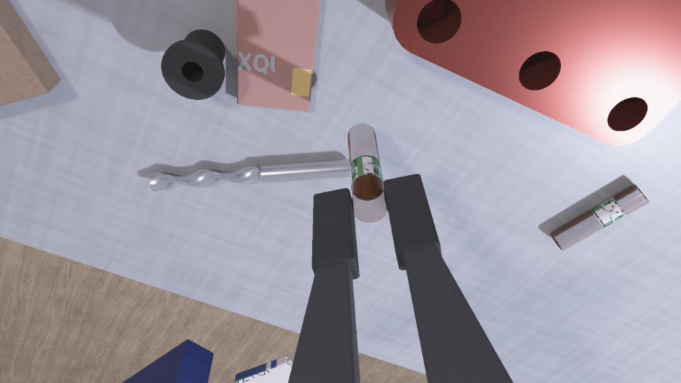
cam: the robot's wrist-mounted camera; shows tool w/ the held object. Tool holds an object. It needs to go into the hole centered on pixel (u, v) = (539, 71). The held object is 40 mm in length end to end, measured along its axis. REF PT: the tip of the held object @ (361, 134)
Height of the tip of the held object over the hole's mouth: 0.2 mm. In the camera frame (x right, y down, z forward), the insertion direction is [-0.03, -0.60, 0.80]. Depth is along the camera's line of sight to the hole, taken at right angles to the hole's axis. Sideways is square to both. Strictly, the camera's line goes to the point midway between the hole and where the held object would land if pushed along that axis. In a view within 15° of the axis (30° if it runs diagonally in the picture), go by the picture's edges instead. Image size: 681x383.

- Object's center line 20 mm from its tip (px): (365, 168)
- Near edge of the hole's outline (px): (534, 53)
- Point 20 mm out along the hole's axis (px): (565, 100)
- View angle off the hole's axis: 33 degrees
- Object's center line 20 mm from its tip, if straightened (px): (365, 168)
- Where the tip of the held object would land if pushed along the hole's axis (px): (361, 134)
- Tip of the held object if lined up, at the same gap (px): (540, 71)

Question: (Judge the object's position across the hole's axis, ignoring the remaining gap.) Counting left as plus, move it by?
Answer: -59 mm
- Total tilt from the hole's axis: 0 degrees
